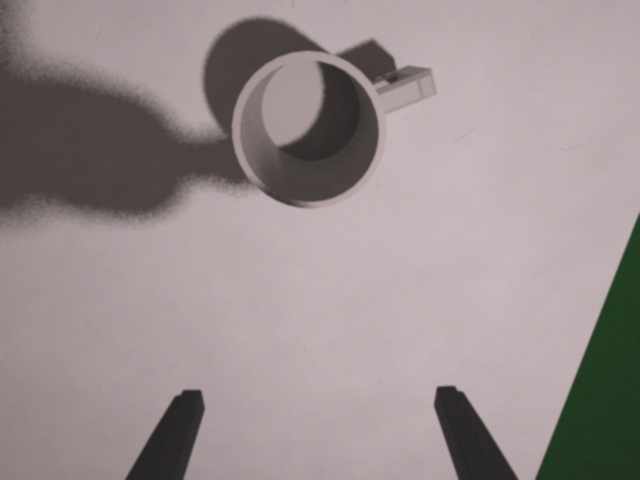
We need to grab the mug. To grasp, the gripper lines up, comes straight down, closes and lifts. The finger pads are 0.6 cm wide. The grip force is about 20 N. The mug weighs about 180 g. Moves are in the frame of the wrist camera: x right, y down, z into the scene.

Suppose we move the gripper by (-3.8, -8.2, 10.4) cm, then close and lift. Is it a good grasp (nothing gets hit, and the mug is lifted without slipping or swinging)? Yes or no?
No

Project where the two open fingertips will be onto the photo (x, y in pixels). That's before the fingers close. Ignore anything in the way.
(193, 184) and (316, 182)

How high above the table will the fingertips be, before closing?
4.7 cm
